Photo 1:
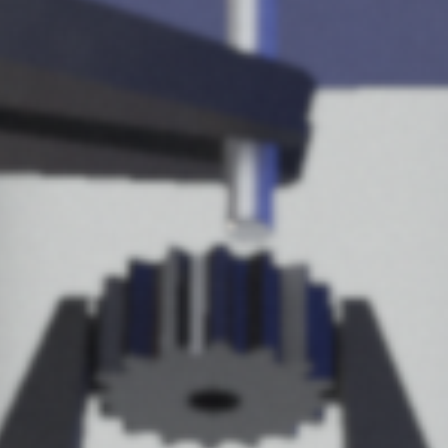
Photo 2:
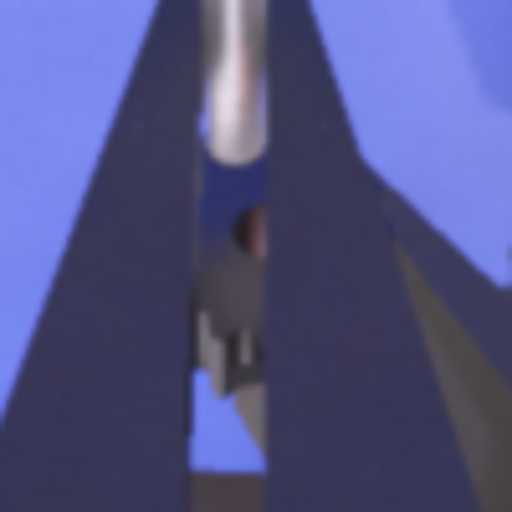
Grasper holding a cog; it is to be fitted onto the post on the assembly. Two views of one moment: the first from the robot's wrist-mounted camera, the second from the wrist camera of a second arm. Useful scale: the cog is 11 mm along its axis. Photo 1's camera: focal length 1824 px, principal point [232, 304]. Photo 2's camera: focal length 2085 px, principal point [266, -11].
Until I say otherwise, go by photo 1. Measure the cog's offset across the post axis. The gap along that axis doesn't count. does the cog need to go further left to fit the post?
no
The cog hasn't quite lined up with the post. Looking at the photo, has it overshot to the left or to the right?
It has overshot to the left.
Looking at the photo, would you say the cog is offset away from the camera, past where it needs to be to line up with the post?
No
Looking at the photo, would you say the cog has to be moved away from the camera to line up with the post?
Yes
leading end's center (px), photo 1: [215, 303]
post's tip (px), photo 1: [250, 233]
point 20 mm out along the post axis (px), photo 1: [249, 403]
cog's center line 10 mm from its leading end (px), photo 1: [213, 390]
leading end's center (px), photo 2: [261, 231]
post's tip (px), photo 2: [236, 140]
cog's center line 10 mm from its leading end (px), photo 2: [261, 286]
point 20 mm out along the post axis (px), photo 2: [238, 256]
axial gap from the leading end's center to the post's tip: 9.7 mm
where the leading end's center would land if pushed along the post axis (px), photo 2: [261, 173]
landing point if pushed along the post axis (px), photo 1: [216, 222]
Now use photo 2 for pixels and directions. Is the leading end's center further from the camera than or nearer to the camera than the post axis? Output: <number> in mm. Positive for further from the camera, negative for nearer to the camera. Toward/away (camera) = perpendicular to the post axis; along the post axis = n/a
-3.6
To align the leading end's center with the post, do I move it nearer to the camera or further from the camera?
further
